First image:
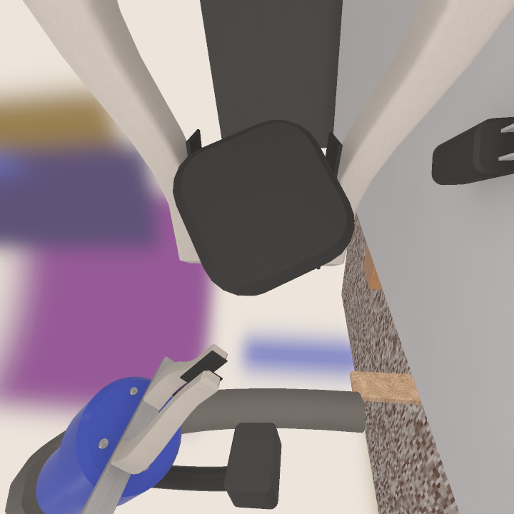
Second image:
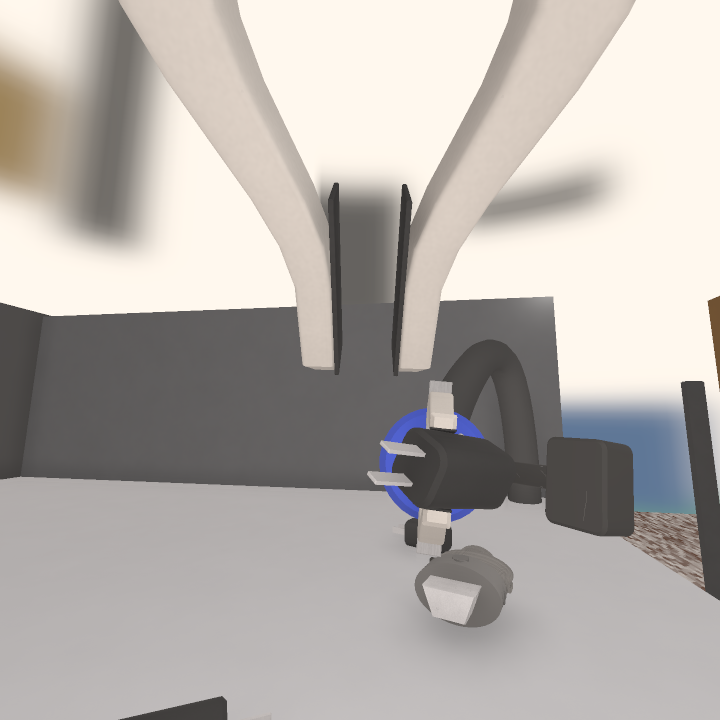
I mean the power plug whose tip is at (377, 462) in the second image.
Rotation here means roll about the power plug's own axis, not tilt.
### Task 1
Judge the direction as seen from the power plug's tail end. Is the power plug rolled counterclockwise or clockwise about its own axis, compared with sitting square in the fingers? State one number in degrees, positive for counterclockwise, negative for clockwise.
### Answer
26

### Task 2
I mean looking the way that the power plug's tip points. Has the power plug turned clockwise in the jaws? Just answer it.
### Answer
No

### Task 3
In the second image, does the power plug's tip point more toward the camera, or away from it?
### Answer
Toward
